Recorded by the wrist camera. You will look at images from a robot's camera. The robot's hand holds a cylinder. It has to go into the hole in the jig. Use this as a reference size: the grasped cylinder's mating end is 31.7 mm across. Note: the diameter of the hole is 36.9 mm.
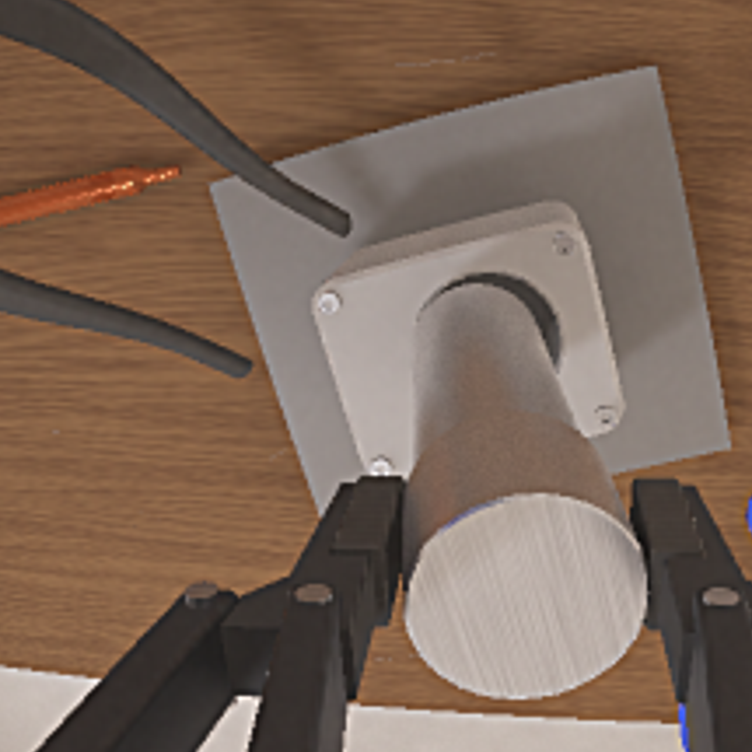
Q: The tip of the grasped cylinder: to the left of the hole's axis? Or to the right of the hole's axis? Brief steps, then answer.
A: Tip at x=475, y=343, hole at x=488, y=344
Gap along the axis ≈ 5.9 mm
Pushed straight in, it lands at x=476, y=336
Its miss has a component of 13.5 px left
Scale that way ≈ 3.93 px/mm
Offset = 13.5 / 3.93 = 3.4 mm
So: Left
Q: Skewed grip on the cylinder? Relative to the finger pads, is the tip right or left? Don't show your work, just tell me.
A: Left
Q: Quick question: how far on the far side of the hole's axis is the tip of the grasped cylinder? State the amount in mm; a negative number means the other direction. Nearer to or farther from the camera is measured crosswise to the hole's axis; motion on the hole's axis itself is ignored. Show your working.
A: Tip at x=475, y=343, hole at x=488, y=344
Gap along the axis ≈ 5.9 mm
Pushed straight in, it lands at x=476, y=336
Its miss has a component of 6.0 px to the near side
Scale that way ≈ 3.77 px/mm
Offset = 6.0 / 3.77 = 1.6 mm
So: -1.6
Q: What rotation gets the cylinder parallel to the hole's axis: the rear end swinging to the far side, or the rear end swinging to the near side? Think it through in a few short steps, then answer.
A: Tip at x=475, y=343
50 mm back along its center line: x=491, y=424
If it were straight, that would be at x=463, y=409
The difference has a component of 11.6 px to the far side
At about 4.7 px/mm, that's 11.6 / 4.7 = 2.5 mm
Its rear end leans asin(2.5 / 50) = 3° that way, so its tip points to the near side
So: Near side
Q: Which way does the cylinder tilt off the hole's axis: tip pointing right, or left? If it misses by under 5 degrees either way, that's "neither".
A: Left
